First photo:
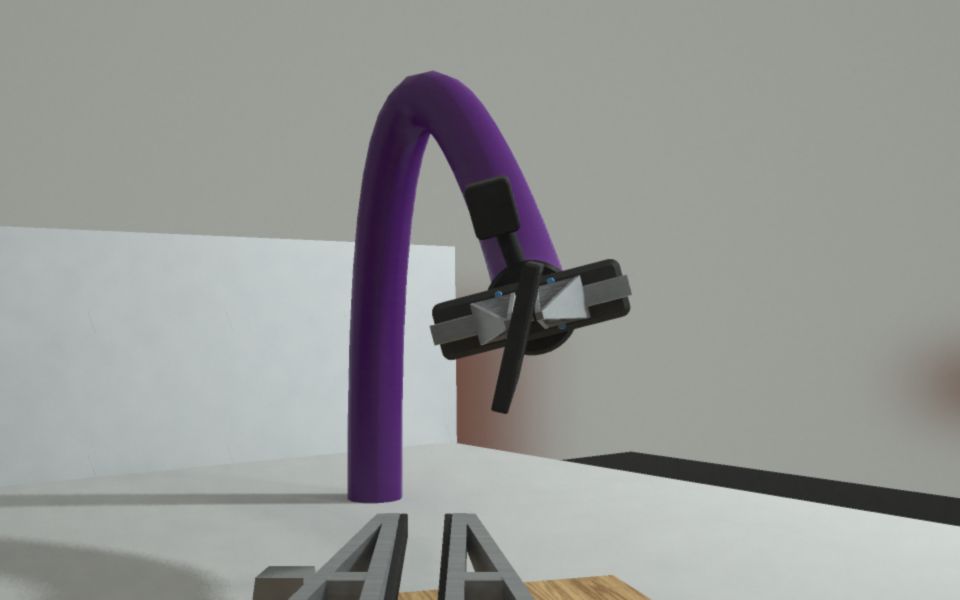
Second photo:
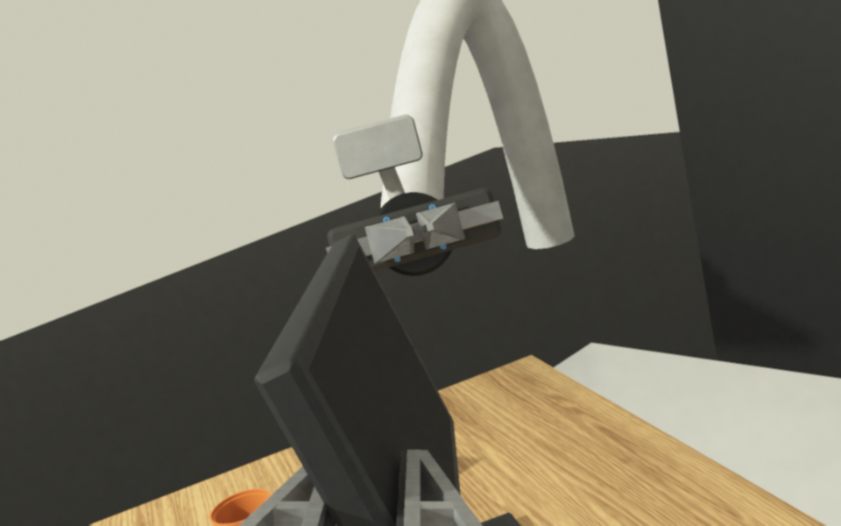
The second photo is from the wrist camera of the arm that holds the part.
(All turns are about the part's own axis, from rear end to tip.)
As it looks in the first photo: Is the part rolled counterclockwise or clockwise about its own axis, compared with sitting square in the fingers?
Clockwise
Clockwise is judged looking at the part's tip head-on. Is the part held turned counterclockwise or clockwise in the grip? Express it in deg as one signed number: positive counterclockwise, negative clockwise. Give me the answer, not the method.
-27
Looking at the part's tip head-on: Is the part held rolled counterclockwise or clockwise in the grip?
Clockwise
